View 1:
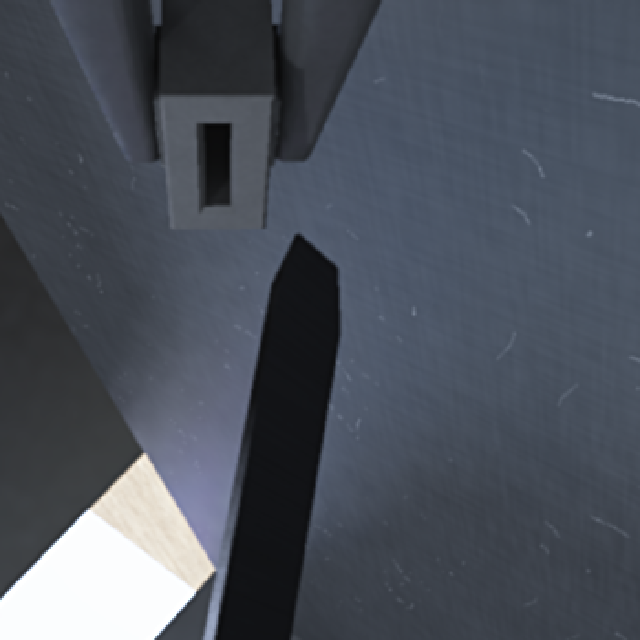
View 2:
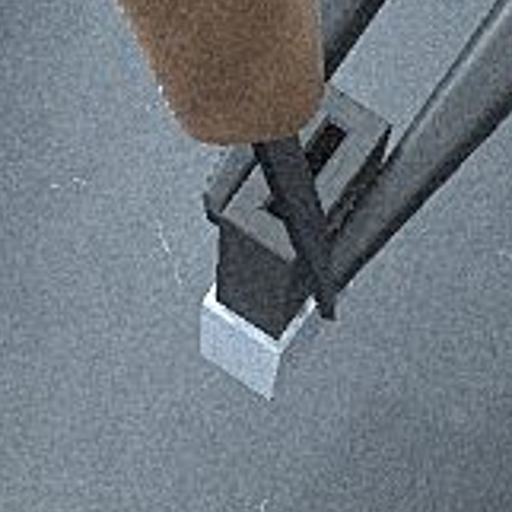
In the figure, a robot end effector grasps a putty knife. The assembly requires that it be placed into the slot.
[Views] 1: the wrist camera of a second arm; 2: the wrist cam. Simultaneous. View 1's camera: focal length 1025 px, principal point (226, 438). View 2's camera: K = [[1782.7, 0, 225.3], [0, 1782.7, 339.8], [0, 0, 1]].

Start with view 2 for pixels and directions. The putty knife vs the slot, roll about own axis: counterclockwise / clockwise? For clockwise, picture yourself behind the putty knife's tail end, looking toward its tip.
Counterclockwise

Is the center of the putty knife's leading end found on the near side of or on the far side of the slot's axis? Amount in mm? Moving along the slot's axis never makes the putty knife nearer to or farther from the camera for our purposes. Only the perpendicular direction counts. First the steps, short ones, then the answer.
View 2: tip at (331, 287), slot at (307, 169)
View 1: tip at (317, 251), slot at (217, 171)
Let g be the gap along the axis, d the offset away from view 2's camera, and s the offset to the right in view 2
s ≈ 6.7 mm
In view 2 it looks -14.7 mm out along the axis: 0.35 g + 0.93 d - 0.04 s = -14.7
In view 1 it looks 9.7 mm out along the axis: 0.81 g - 0.55 d - 0.22 s = 9.7
Solving: g = 2.6 mm, d = -16.5 mm
Answer: Near side, 16.5 mm

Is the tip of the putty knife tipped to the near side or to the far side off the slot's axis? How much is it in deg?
0°
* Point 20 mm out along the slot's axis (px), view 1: (218, 328)
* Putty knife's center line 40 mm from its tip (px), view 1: (262, 564)
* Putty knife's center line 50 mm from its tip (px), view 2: (274, 132)
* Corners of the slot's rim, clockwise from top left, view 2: (330, 119), (348, 131), (284, 220), (265, 207)
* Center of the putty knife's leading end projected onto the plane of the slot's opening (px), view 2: (330, 293)
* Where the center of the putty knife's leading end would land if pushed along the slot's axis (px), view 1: (316, 232)
